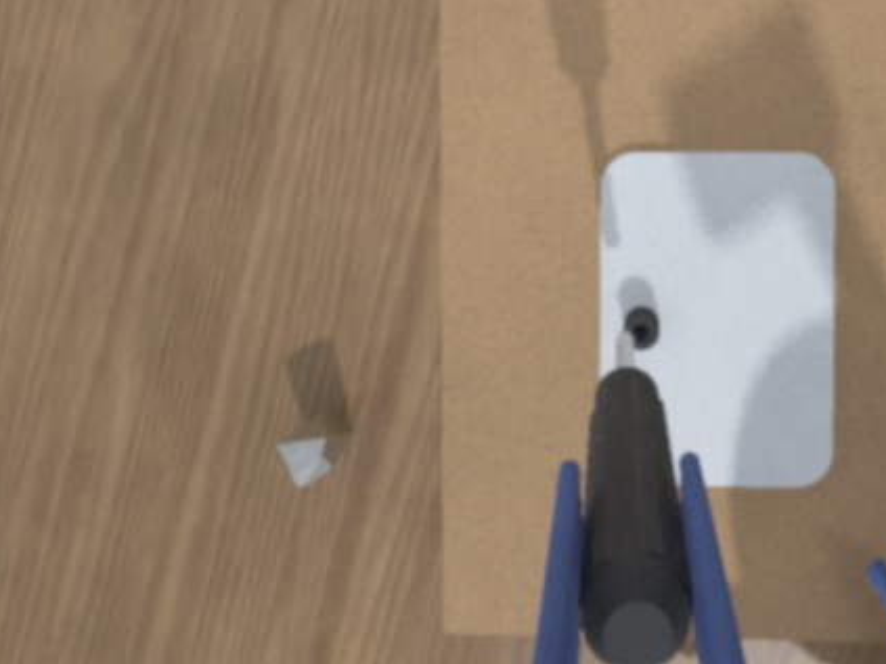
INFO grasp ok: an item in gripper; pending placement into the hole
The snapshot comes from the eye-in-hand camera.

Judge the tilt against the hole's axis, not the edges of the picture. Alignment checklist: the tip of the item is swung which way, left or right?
left
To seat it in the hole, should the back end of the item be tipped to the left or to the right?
left
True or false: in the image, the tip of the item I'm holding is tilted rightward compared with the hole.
False
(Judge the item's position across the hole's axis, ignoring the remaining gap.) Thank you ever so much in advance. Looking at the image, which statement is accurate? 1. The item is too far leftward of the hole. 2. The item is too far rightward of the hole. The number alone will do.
1
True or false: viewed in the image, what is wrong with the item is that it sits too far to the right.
False
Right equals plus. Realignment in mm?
4.8 mm
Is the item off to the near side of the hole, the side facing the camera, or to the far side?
near
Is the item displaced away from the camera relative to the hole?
No
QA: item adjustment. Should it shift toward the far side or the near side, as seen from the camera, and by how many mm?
Far side, 1.5 mm
